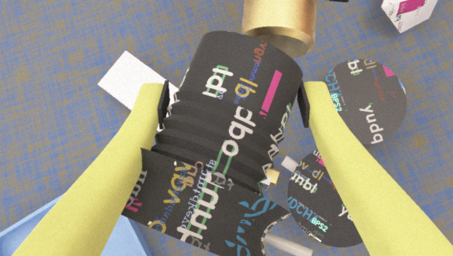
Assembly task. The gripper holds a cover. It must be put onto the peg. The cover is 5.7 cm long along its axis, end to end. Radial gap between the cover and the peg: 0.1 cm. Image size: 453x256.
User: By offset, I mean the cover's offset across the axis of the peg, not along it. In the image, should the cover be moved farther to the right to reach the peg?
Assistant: Yes
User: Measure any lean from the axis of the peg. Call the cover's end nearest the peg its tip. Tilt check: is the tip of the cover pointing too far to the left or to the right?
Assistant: right
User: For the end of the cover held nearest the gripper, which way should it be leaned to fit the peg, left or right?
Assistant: right
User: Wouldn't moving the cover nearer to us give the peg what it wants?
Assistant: No
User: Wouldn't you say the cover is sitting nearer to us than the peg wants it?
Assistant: Yes
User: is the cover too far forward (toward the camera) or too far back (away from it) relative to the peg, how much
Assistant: too far forward, 6.0 mm
